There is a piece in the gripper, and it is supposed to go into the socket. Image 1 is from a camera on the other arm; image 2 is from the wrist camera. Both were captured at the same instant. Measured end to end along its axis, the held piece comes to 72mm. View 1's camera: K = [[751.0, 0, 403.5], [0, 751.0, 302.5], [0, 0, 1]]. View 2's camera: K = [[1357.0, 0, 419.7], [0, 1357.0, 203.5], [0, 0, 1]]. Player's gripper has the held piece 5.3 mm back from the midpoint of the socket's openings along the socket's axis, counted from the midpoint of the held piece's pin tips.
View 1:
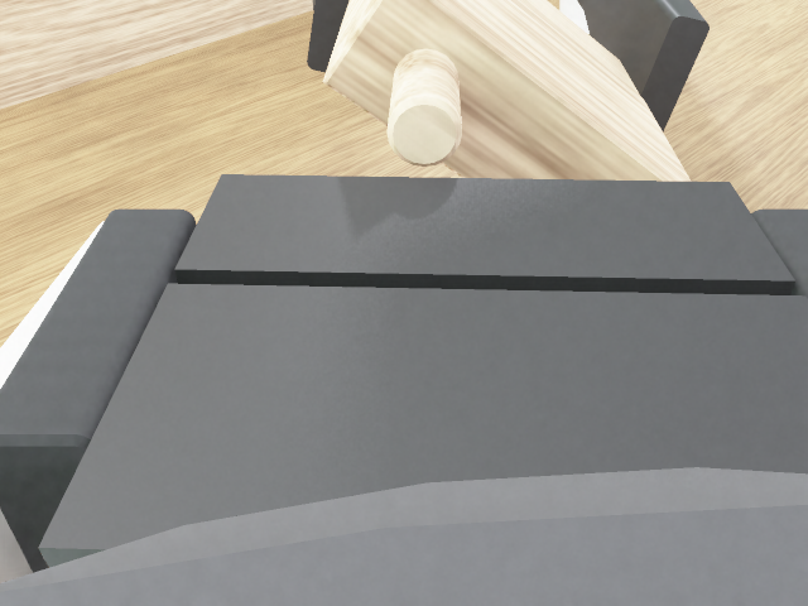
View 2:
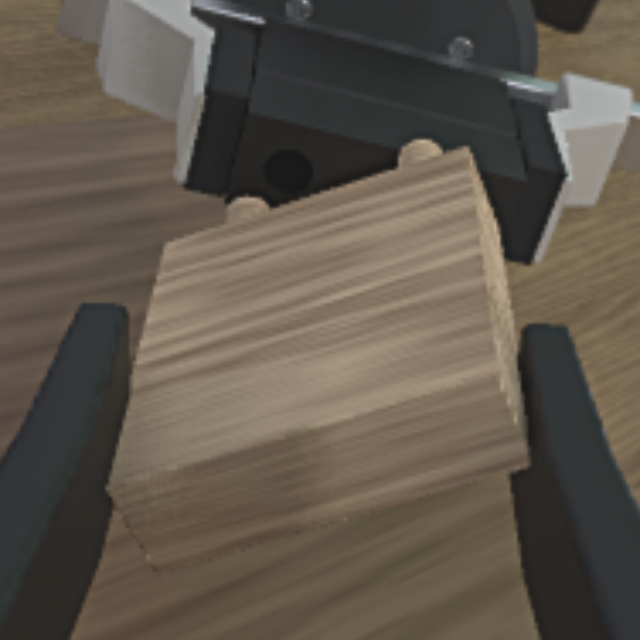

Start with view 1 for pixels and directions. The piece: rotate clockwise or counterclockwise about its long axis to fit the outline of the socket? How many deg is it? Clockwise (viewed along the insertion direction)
36 degrees clockwise

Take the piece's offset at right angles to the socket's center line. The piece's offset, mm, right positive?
7.9 mm

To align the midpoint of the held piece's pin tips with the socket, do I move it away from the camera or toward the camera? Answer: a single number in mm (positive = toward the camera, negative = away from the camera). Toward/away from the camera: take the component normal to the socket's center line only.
-0.6

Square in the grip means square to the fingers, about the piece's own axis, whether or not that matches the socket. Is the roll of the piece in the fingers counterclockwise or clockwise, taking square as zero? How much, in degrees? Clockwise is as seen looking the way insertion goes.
24 degrees counterclockwise
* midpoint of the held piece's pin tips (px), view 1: (538, 214)
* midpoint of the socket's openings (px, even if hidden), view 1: (468, 257)
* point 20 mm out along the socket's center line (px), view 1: (462, 168)
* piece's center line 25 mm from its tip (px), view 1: (518, 119)
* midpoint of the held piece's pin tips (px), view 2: (334, 186)
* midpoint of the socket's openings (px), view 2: (375, 193)
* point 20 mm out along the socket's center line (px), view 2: (375, 254)
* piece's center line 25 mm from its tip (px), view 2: (330, 267)
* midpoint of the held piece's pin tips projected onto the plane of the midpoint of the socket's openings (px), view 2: (335, 171)
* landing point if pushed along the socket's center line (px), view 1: (544, 241)

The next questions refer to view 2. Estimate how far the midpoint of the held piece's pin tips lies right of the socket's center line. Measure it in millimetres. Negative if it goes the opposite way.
-6.8

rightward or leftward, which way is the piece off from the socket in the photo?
leftward
